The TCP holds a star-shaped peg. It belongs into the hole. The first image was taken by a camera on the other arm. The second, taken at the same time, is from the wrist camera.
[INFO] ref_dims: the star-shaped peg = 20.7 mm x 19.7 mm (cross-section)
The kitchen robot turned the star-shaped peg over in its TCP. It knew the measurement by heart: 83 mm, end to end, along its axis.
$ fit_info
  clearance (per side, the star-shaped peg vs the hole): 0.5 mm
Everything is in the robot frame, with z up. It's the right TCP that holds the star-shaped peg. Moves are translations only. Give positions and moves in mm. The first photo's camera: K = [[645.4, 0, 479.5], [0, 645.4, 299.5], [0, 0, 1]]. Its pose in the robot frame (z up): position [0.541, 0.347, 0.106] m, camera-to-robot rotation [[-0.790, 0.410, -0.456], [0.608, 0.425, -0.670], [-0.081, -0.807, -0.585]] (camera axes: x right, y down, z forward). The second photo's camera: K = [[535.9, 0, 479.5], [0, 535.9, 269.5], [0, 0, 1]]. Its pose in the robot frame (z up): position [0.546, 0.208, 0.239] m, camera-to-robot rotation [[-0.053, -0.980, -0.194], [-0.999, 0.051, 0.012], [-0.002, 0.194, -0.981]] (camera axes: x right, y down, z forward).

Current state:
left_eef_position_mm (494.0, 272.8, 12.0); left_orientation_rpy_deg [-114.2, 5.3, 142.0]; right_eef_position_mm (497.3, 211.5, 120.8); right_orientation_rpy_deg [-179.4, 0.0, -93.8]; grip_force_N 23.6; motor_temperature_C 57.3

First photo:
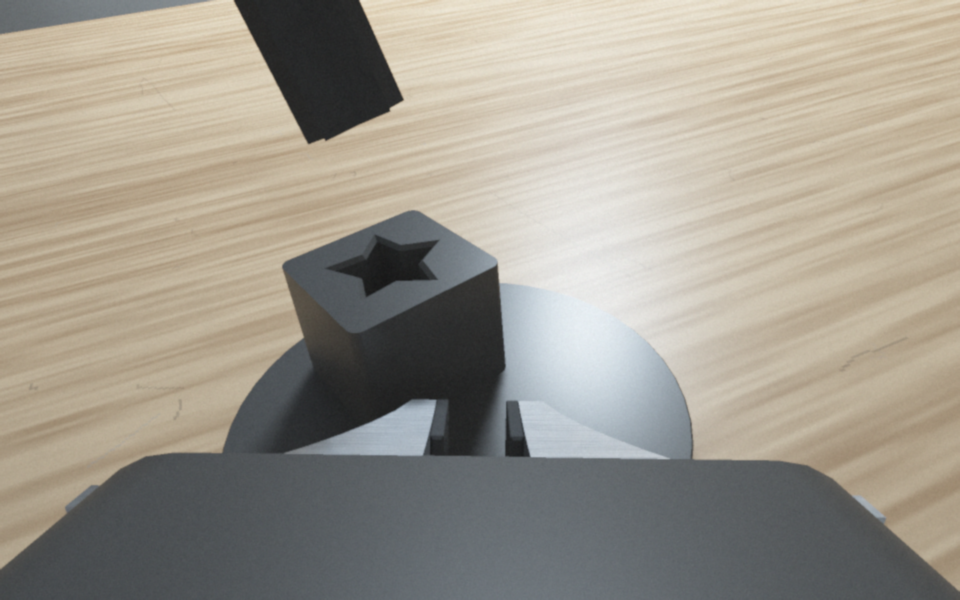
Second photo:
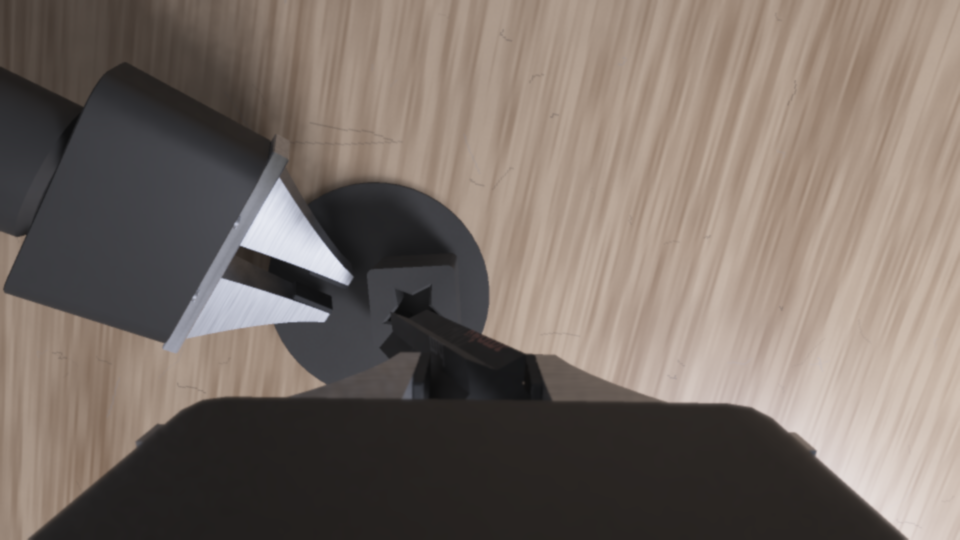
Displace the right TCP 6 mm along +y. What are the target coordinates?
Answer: (497.3, 217.5, 120.8)
